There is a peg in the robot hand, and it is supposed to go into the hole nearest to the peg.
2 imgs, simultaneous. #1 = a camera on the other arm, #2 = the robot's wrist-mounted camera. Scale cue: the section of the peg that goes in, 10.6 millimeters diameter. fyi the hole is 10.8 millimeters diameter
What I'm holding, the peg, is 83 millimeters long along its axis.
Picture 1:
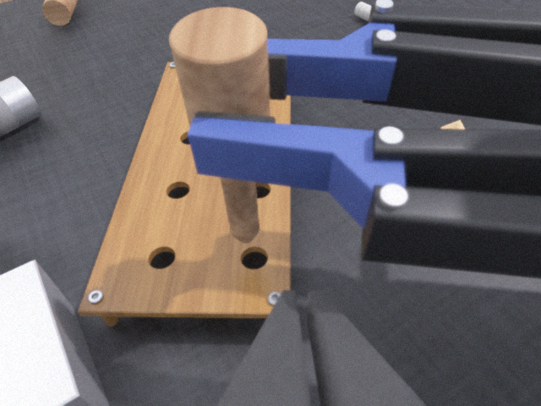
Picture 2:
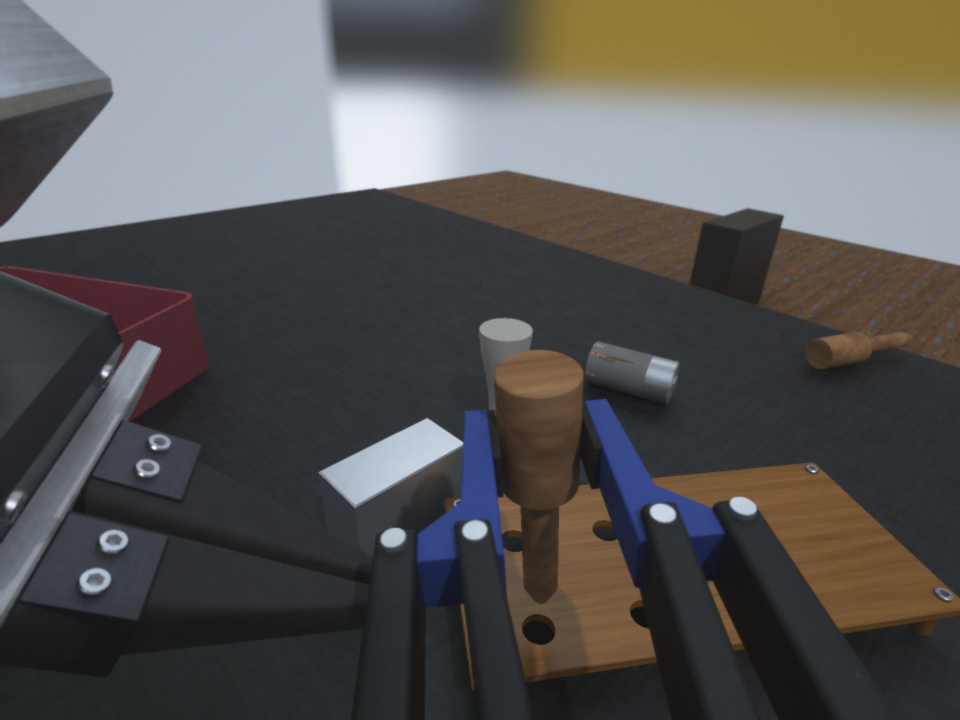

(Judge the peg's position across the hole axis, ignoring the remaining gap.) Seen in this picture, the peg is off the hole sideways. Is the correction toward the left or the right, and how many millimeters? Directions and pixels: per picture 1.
Toward the right, 2 mm
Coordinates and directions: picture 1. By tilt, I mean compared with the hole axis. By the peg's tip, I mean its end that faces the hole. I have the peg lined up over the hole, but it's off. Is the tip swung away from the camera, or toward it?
Away from the camera.
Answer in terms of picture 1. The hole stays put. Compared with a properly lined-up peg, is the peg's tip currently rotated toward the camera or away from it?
The tip is rotated 5° away from the camera.
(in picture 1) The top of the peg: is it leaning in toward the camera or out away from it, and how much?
In toward the camera, 5 degrees
